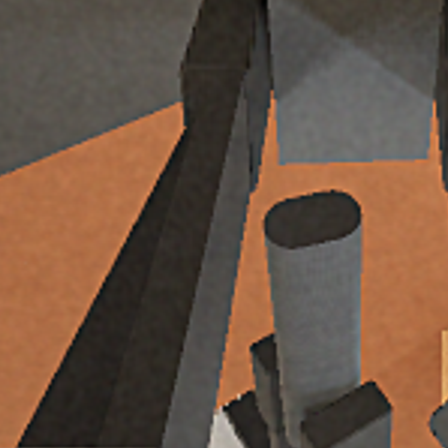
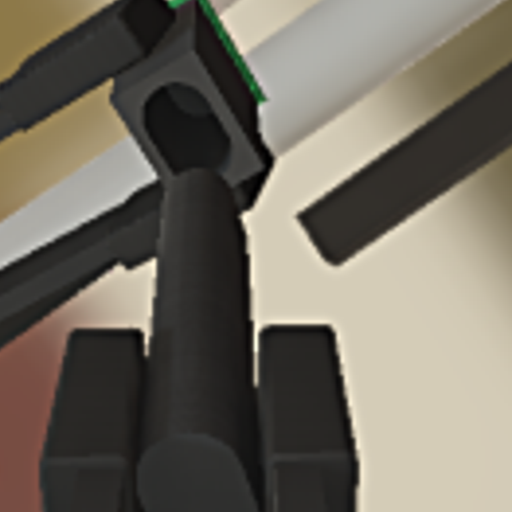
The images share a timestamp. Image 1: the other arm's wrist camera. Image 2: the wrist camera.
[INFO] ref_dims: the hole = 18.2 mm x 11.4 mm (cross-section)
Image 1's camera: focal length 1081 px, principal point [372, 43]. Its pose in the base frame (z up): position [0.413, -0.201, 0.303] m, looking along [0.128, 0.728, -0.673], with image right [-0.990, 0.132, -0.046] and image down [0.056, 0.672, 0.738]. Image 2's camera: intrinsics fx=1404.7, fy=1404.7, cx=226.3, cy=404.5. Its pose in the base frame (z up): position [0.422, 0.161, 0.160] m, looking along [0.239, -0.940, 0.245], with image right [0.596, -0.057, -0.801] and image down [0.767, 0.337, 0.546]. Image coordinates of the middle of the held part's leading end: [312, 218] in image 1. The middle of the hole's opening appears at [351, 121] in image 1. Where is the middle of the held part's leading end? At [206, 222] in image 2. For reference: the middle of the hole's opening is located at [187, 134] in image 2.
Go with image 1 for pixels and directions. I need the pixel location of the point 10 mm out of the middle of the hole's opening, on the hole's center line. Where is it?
[350, 160]
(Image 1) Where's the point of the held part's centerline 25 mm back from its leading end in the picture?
[316, 294]
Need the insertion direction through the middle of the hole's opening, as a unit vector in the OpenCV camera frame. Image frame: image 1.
[0.02, -0.69, -0.72]
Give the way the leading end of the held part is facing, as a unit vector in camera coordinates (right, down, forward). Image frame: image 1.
[0.01, -0.69, -0.72]
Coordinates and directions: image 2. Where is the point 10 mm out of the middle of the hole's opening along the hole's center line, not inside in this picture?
[187, 153]
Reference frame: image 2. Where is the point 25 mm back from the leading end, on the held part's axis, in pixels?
[204, 286]
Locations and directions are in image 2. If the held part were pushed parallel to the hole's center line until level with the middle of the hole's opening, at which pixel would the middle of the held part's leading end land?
[206, 169]
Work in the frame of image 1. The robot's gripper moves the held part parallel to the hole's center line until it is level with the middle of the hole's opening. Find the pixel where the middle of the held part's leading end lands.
[309, 125]
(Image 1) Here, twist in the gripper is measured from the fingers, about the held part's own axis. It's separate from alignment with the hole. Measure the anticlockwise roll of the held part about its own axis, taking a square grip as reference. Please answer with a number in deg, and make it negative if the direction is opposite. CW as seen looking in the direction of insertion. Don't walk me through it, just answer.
18
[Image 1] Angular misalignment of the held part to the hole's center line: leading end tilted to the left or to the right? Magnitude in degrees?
1° left
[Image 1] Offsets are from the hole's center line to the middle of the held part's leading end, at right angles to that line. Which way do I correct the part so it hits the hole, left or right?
right
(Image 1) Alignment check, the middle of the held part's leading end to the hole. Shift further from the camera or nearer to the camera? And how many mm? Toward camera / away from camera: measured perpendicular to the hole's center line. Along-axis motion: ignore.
1 mm further
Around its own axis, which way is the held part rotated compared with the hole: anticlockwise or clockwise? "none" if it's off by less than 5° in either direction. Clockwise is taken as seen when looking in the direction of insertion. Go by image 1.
clockwise
